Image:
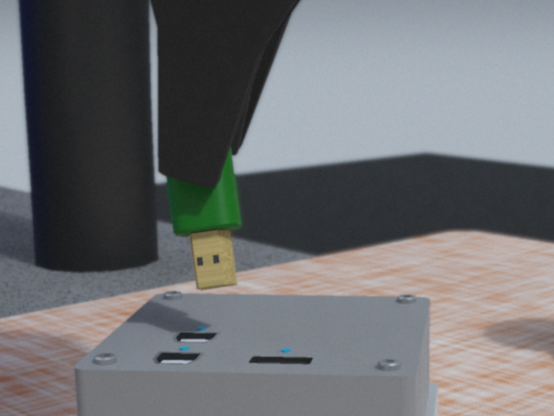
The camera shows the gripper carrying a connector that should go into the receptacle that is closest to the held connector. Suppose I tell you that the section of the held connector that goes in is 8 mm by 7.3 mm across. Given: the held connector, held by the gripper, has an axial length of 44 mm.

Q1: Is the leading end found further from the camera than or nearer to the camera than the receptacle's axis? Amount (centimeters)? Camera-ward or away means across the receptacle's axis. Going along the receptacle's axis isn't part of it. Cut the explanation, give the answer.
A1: Nearer, 0.06 cm
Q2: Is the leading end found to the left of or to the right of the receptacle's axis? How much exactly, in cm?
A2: Right, 0.48 cm
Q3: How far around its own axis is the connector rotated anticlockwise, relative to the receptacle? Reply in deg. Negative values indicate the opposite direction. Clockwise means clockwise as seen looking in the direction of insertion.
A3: 0
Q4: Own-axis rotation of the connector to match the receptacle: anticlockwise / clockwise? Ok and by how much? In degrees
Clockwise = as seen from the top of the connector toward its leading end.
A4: 0°
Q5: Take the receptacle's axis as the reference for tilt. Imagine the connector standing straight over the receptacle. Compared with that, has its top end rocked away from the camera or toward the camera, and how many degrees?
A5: Away from the camera, 16 degrees.
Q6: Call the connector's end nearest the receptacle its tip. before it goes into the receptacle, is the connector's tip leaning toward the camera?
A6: yes
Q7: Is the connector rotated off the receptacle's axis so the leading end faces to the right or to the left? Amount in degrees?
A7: Right, 5°
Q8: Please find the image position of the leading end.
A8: [215, 287]
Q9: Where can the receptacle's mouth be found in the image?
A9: [195, 337]
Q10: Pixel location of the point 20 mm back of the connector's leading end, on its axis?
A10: [203, 194]
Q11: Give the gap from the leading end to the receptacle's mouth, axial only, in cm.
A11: 1.10 cm
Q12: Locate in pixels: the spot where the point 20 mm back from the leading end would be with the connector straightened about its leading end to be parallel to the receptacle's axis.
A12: [212, 194]
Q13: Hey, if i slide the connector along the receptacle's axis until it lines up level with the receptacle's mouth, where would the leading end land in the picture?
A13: [217, 337]
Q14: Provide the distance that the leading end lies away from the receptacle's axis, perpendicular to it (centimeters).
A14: 0.48 cm
